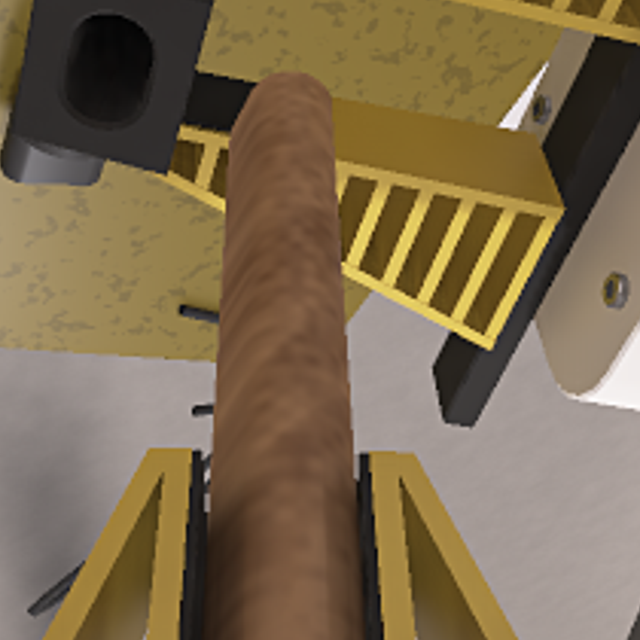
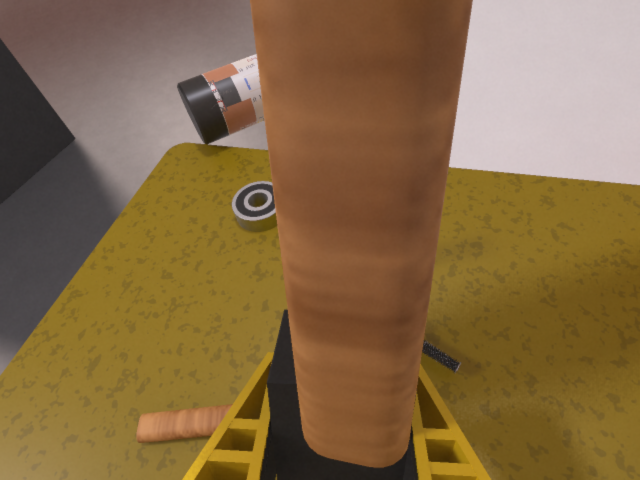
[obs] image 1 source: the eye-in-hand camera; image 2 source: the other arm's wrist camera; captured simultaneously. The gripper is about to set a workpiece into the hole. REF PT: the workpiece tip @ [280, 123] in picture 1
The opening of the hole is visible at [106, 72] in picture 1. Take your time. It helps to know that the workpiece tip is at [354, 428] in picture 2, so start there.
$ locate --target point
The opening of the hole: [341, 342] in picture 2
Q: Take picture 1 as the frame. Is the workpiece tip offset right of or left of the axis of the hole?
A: Right

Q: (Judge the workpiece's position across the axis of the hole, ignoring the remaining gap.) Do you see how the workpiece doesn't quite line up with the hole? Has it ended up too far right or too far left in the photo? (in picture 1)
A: It's ended up too far right.
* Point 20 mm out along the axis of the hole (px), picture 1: [70, 166]
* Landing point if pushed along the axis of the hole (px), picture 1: [282, 104]

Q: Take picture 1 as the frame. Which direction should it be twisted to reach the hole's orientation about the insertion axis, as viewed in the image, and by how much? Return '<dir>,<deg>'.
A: counterclockwise,9.5

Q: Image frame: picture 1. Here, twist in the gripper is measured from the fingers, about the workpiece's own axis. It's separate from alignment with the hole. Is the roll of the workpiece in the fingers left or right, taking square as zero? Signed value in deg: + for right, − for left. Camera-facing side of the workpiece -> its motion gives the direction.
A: 24.8
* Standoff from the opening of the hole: 4 mm
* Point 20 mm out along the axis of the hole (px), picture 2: [343, 256]
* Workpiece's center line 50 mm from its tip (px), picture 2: [357, 38]
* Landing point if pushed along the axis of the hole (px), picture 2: [353, 446]

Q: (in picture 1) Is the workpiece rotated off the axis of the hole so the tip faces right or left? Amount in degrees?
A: Left, 4.9 degrees

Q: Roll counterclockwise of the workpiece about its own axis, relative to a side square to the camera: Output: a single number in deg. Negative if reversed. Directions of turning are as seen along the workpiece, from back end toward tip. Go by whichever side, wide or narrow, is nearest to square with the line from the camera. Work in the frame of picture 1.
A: -24.8

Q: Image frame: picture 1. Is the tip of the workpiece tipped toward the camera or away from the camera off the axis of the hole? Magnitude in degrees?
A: Toward, 1.7 degrees

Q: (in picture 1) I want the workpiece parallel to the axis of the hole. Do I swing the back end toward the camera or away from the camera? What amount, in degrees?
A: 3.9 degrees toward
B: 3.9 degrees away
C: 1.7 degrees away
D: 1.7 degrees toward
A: D

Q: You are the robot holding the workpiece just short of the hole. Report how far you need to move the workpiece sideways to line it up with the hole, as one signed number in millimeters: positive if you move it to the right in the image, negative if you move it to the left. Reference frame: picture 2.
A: -3 mm

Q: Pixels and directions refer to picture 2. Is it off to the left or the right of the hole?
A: right
